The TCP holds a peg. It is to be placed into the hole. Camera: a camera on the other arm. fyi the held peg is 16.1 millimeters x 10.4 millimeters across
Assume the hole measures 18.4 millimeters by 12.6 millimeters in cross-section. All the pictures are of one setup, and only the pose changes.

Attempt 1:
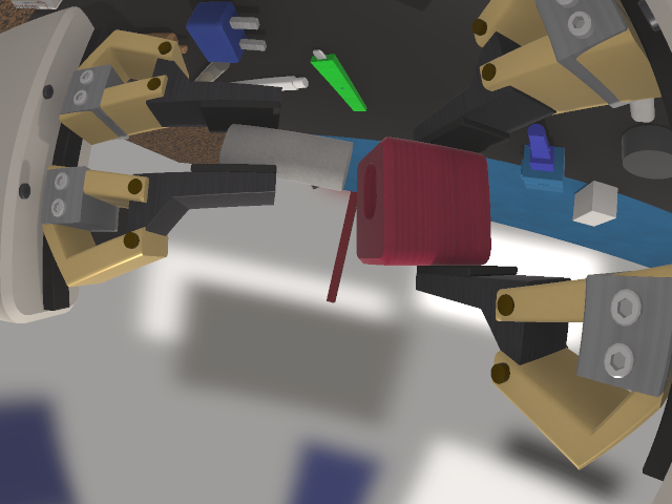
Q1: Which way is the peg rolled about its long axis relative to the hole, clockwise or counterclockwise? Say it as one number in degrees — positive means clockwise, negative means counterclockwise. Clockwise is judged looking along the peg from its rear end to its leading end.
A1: -1
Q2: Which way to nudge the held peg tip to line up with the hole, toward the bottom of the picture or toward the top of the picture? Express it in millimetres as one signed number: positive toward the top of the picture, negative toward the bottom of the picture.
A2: -7
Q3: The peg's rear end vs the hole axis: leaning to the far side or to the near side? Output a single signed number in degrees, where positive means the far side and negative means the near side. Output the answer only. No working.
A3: 19
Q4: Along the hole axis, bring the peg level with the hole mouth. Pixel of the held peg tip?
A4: (369, 168)

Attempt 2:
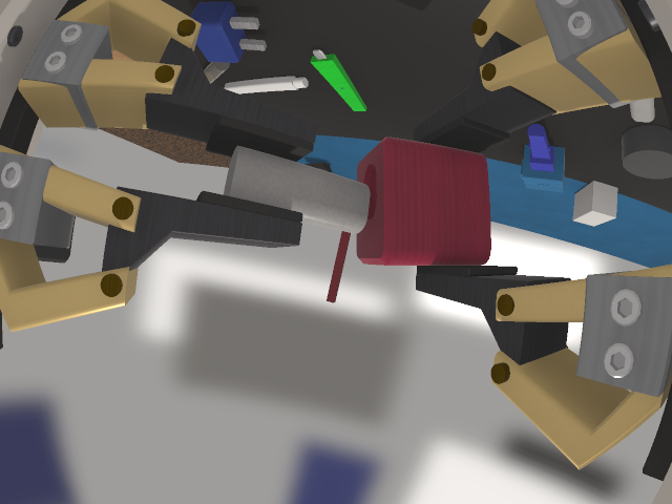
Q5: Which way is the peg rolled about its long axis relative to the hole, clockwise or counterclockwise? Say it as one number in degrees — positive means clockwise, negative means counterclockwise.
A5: -2
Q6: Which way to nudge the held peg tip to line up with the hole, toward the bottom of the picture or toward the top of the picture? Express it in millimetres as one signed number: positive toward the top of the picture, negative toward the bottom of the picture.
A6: 6
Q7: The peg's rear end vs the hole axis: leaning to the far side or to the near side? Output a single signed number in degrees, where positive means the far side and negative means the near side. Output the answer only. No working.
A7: -17
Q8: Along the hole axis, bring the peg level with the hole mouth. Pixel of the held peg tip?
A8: (368, 209)

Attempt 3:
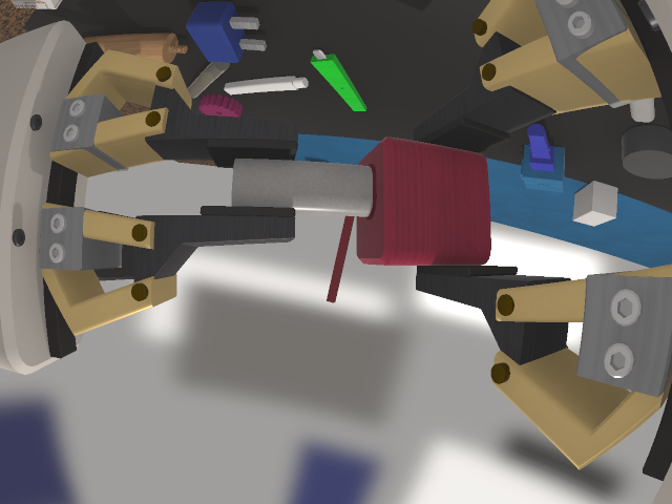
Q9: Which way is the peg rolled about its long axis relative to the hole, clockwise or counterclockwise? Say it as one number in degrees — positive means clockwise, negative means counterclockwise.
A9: 0
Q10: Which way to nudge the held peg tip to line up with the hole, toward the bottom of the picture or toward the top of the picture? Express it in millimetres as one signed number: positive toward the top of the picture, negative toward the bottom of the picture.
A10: 0
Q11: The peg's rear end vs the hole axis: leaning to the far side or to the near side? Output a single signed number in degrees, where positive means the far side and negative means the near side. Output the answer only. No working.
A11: 0
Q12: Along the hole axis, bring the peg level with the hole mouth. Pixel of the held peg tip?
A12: (369, 191)

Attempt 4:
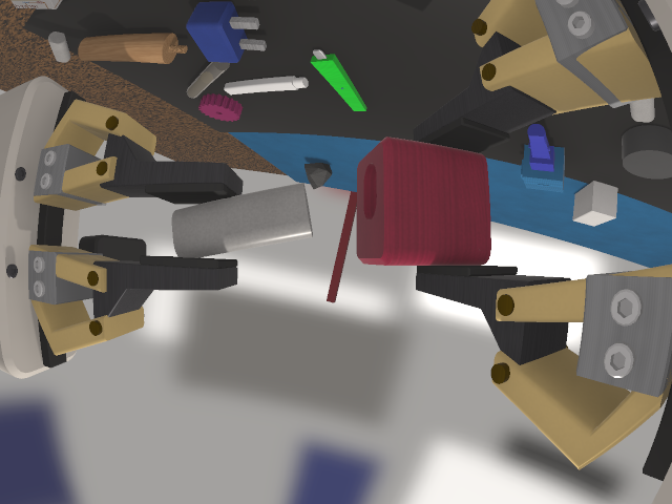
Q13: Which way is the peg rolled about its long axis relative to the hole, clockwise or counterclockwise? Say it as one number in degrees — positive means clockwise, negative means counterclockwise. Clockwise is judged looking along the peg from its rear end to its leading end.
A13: -5
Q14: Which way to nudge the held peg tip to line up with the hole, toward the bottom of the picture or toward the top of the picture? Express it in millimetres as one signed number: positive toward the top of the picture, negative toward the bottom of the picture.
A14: 6
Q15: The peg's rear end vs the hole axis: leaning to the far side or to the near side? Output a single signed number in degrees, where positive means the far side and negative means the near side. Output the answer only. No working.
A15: 10
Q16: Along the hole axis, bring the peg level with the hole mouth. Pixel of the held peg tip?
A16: (373, 212)
